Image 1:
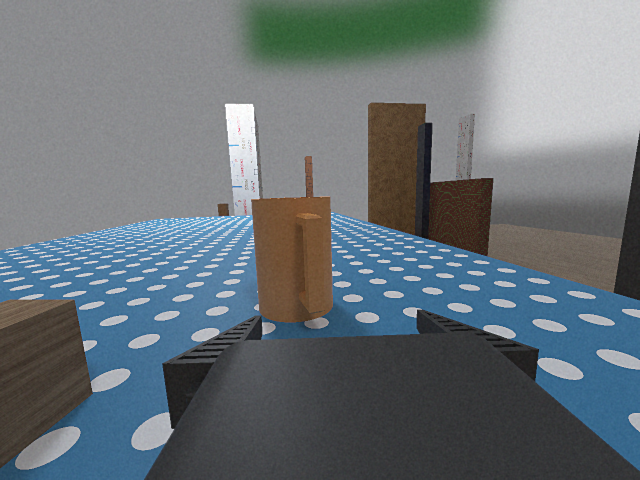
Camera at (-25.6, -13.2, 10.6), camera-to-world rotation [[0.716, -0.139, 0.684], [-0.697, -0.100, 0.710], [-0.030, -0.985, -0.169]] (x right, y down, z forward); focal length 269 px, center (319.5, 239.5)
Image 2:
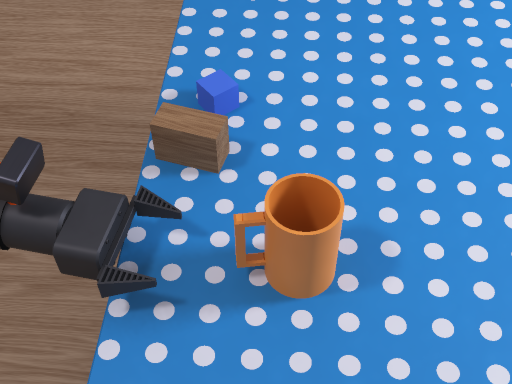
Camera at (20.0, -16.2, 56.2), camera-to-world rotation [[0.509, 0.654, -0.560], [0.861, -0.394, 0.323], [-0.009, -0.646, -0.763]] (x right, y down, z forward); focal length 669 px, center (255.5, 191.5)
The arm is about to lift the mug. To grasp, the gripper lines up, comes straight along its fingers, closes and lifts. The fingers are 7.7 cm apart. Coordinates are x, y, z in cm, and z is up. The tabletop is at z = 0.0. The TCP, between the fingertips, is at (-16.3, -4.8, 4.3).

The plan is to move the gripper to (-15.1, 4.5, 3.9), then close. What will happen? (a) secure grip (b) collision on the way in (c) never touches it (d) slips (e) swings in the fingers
b
